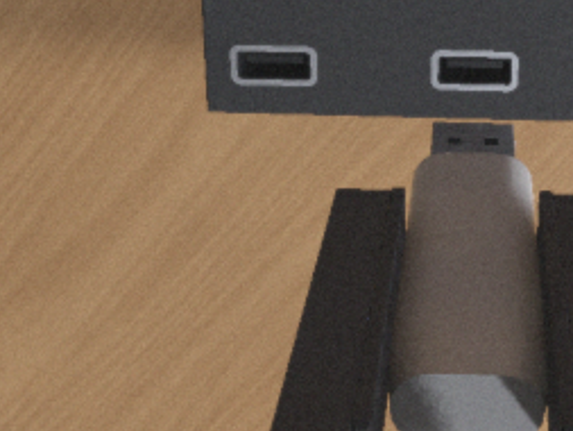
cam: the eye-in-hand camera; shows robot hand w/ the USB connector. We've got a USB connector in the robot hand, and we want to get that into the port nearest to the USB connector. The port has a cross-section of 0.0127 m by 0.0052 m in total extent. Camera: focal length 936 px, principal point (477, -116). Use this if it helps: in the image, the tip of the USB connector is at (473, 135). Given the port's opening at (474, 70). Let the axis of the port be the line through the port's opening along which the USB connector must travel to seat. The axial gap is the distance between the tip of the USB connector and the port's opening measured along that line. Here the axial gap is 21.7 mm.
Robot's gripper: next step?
It's lined up and straight, so push it straight in.
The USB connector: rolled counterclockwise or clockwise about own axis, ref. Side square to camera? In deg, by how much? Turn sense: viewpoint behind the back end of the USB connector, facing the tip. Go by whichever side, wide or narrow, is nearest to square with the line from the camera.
0°
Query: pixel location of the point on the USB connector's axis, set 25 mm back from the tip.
(470, 239)
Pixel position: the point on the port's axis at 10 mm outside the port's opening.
(474, 98)
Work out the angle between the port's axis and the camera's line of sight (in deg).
26
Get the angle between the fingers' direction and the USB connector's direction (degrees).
0
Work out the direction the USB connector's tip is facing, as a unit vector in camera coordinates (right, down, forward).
[0.01, -0.25, 0.97]
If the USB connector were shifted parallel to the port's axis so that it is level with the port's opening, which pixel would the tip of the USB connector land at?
(474, 70)
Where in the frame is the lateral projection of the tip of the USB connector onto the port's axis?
(473, 135)
